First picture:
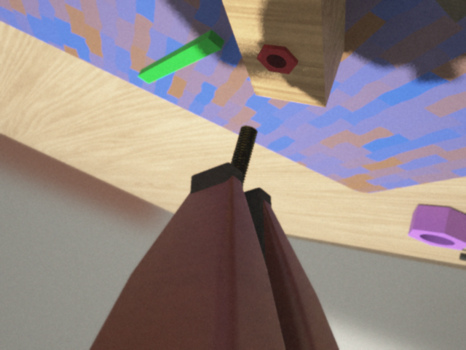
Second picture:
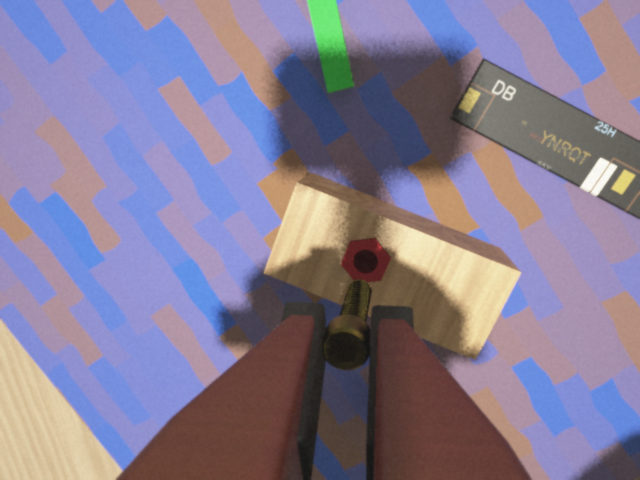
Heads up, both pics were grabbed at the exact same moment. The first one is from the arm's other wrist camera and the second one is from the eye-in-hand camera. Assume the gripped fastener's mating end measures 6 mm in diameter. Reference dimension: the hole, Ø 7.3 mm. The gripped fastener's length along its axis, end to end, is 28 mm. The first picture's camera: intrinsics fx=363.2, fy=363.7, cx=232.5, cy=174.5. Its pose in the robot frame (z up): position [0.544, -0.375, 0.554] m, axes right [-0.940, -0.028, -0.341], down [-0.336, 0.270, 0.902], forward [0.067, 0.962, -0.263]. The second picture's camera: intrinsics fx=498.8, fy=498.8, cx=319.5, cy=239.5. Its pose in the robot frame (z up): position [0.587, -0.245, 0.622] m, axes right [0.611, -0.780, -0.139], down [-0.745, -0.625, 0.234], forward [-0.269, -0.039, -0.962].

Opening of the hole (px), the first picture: (276, 61)
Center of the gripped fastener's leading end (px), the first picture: (249, 129)
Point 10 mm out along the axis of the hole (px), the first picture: (267, 85)
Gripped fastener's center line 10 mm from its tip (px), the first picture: (241, 157)
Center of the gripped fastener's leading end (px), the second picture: (359, 290)
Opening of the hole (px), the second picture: (365, 261)
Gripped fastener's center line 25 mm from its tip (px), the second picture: (347, 342)
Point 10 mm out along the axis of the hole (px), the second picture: (363, 271)
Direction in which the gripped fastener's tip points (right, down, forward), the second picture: [0.17, -0.31, 0.93]
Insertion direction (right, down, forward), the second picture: [0.14, -0.23, 0.96]
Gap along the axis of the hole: 27 mm
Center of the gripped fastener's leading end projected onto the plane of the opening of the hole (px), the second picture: (365, 259)
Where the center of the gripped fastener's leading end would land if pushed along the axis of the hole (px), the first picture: (275, 61)
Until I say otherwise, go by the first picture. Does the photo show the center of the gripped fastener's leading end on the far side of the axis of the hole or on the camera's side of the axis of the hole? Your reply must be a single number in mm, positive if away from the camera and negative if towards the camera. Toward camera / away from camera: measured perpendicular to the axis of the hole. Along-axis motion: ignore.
0
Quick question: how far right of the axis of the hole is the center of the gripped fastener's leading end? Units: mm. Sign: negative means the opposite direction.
0
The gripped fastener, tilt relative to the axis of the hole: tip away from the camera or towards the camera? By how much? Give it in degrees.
Away, 2°
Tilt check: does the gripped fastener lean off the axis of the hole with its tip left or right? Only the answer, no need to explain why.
Left
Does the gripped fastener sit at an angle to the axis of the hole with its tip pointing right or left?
Left
